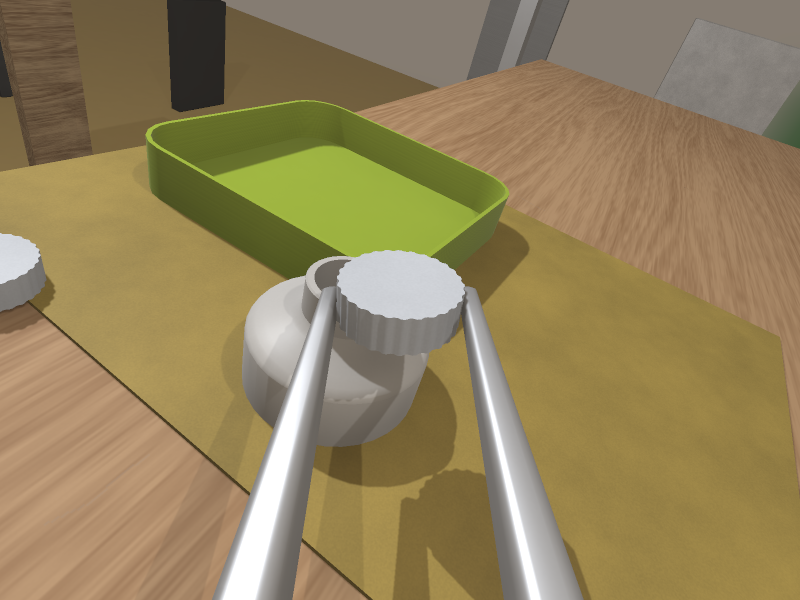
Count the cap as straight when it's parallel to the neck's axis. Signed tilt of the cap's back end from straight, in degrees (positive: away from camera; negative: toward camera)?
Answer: +2°
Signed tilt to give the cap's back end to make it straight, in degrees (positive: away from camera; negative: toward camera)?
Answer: -2°
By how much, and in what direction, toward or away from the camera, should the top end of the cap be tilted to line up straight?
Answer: 2° toward the camera
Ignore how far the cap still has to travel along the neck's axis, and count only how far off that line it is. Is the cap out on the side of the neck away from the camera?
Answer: No
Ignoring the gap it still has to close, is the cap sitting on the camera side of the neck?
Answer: Yes
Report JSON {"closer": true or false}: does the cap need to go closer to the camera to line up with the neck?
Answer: {"closer": false}
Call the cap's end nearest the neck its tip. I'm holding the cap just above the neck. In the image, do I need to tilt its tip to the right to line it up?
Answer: No
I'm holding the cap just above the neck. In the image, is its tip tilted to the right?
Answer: Yes
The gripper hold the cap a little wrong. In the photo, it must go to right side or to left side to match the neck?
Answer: Left side
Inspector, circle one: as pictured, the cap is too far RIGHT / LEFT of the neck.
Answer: Right
